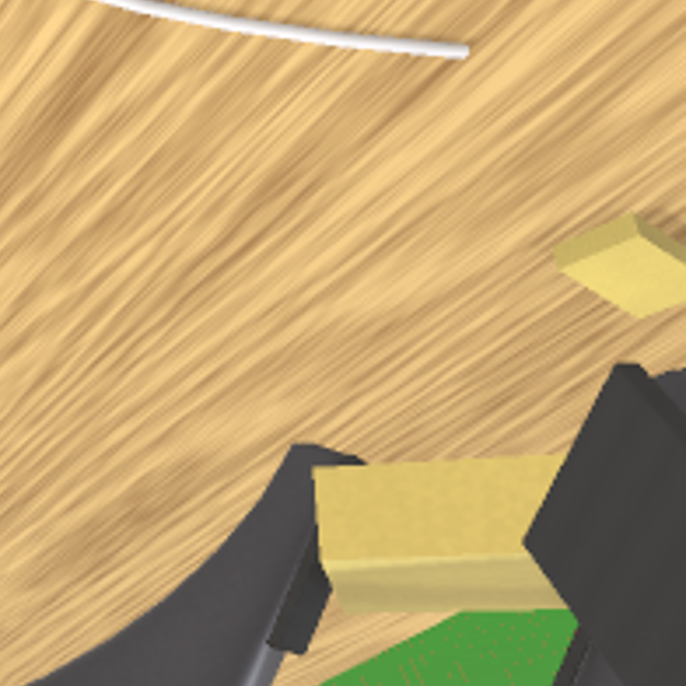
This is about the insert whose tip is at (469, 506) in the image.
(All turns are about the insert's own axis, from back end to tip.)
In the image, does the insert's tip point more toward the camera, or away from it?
Toward
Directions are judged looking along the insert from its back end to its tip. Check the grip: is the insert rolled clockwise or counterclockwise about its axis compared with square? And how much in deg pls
25° clockwise
